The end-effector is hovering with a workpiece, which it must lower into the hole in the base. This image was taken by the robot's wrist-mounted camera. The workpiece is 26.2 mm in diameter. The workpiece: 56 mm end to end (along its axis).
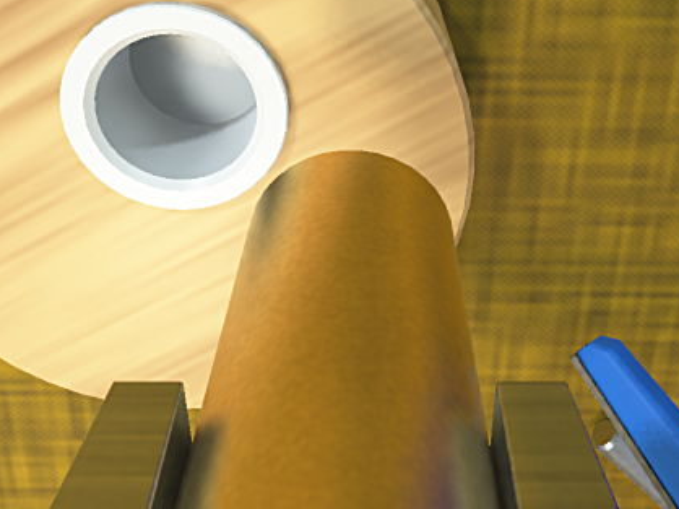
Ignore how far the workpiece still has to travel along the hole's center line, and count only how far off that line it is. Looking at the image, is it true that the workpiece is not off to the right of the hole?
No
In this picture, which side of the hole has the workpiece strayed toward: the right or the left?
It has strayed toward the right.
